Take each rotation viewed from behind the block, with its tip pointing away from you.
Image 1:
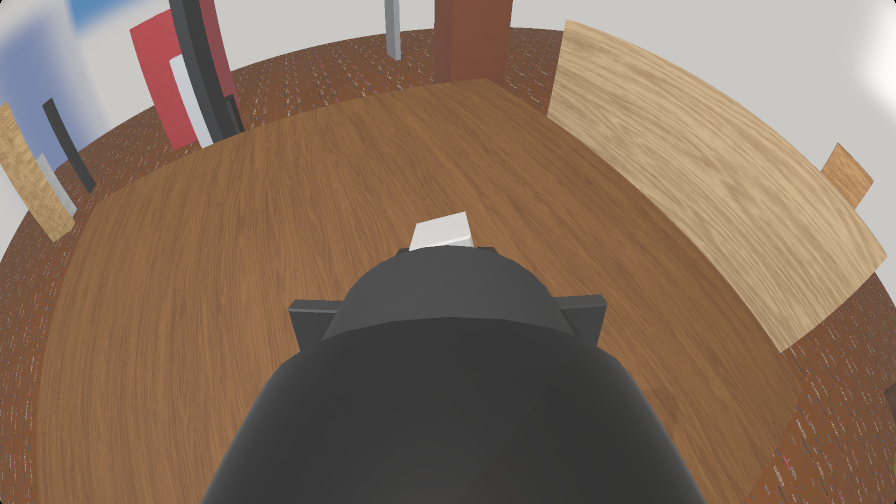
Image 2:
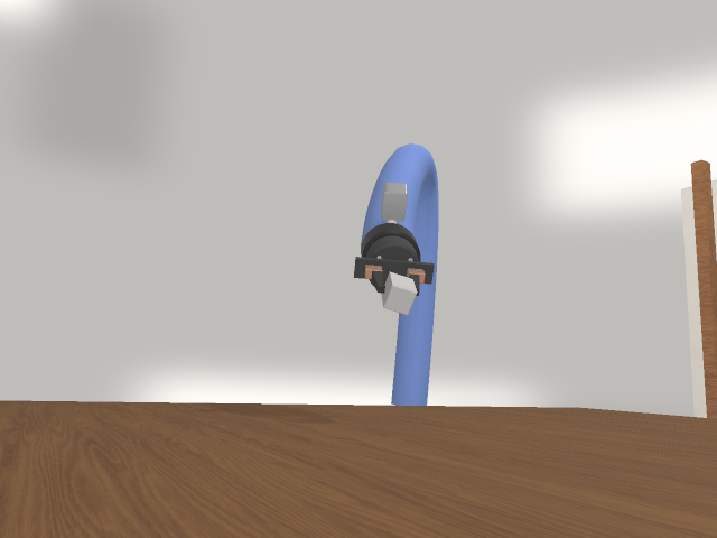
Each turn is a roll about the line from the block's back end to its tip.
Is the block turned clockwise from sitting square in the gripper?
No
